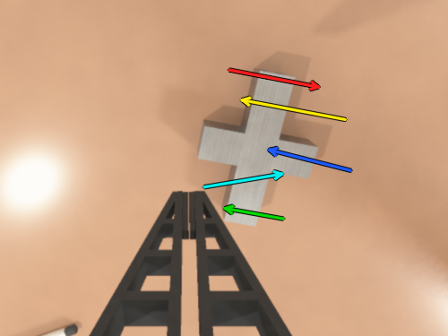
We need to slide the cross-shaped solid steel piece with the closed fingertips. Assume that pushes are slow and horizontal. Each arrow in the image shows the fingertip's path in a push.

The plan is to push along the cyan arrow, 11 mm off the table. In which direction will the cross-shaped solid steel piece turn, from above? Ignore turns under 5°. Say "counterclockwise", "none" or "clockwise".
counterclockwise

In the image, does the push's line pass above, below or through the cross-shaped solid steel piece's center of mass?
Below it

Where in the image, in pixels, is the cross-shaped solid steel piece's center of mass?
(254, 148)

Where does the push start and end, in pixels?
From (204, 187) to (281, 174)
